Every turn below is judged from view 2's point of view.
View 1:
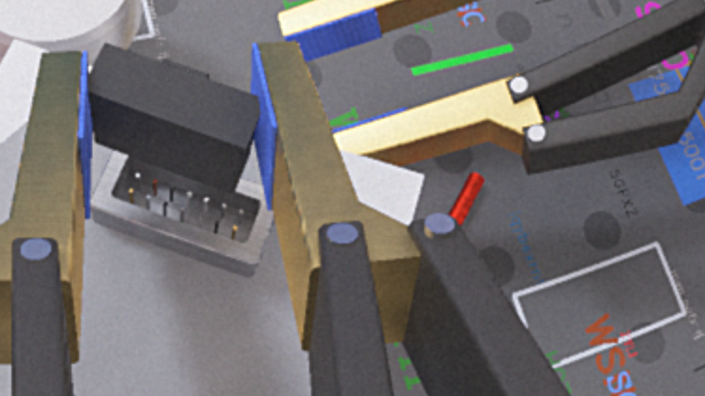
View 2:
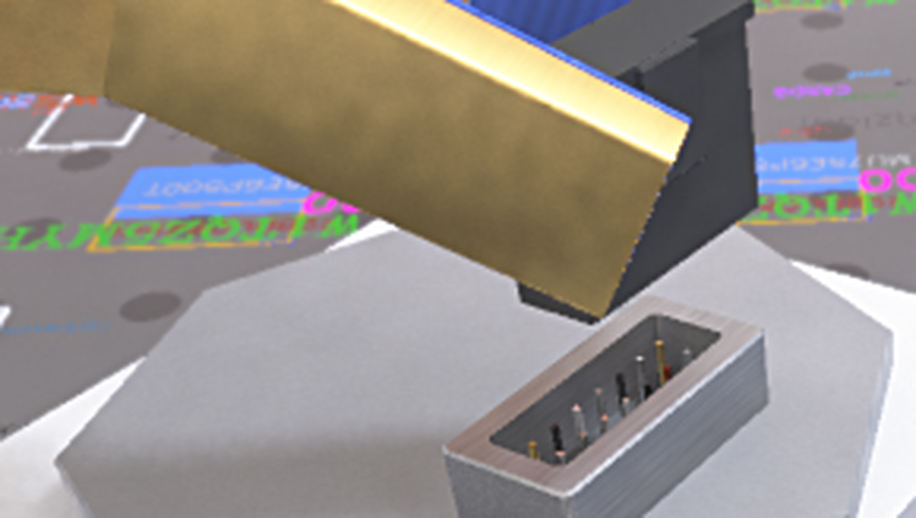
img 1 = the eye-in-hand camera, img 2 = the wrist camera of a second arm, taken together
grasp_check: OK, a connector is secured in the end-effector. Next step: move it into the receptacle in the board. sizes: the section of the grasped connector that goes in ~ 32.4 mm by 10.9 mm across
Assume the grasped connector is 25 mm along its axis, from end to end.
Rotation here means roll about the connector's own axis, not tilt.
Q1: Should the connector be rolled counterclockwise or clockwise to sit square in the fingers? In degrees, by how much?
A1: counterclockwise, 25.1°
